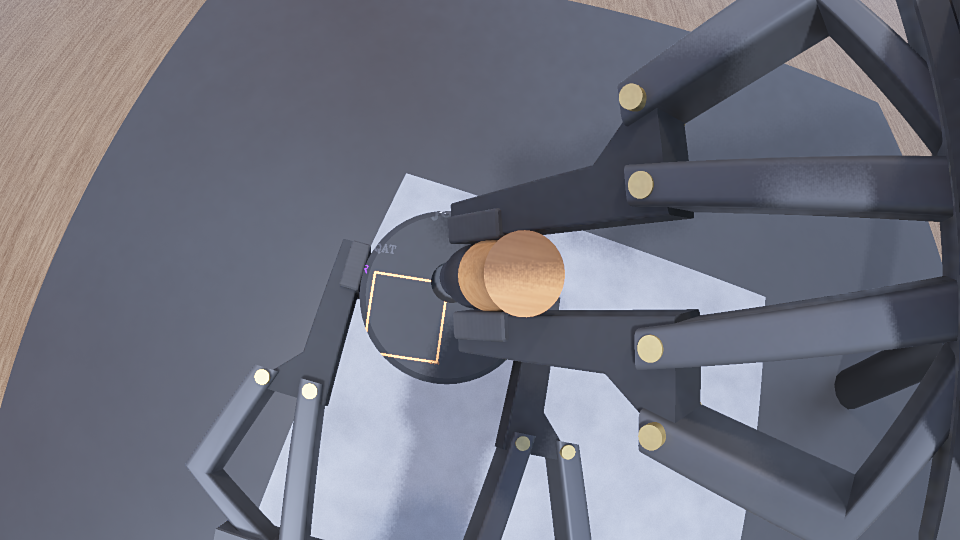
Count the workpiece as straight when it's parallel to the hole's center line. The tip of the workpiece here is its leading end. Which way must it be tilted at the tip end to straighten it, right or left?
right
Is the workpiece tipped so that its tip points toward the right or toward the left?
Its tip points toward the left.
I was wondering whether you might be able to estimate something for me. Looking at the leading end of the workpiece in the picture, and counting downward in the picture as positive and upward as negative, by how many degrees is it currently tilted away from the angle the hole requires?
-5°
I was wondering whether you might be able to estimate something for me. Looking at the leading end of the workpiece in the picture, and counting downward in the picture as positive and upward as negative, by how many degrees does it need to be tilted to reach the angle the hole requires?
+5°
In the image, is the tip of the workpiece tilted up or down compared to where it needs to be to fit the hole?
up
